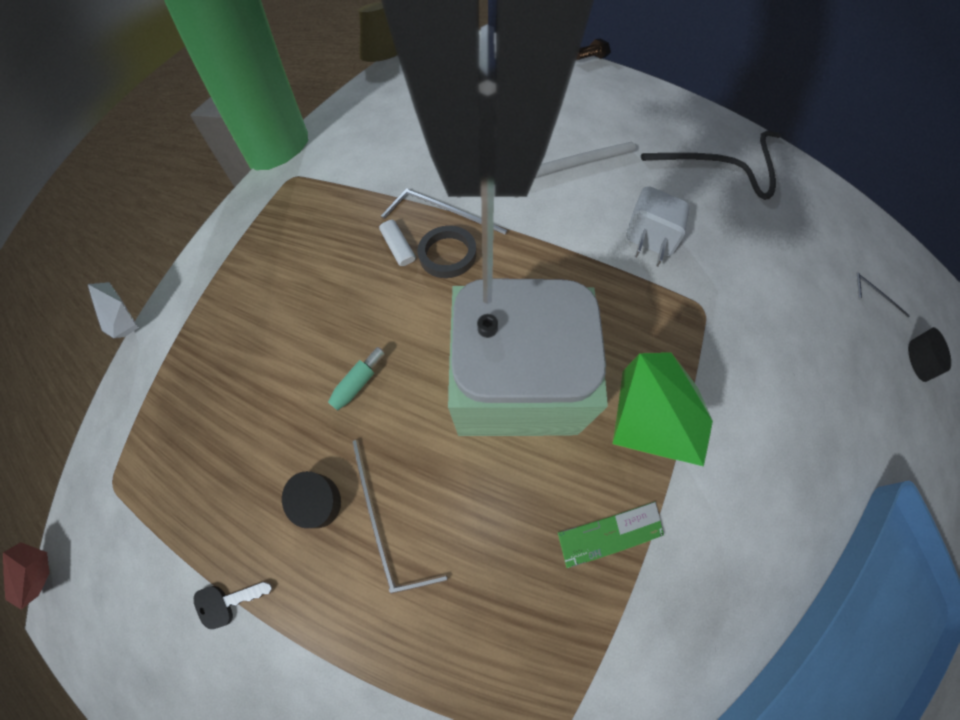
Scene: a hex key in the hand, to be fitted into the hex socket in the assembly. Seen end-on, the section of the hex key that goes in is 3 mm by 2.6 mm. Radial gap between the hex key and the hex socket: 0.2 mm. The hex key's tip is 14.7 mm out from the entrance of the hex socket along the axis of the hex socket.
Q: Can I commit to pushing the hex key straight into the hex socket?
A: Yes. It's lined up and straight, so push it straight in.
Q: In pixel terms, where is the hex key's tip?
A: x=487, y=300
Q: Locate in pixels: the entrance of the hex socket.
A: x=487, y=322
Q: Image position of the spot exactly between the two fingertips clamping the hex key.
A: x=487, y=184
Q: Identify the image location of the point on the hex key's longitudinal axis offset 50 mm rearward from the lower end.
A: x=487, y=171
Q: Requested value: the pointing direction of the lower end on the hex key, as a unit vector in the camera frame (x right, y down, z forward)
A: [0.00, 0.34, 0.94]
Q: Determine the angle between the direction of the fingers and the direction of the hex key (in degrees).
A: 0°
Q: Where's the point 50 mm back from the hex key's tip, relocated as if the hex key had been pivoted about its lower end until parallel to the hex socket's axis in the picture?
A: x=487, y=172
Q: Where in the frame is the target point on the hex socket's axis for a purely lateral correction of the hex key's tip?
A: x=487, y=299
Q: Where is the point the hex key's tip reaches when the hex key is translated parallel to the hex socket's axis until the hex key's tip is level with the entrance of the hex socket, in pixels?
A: x=487, y=322
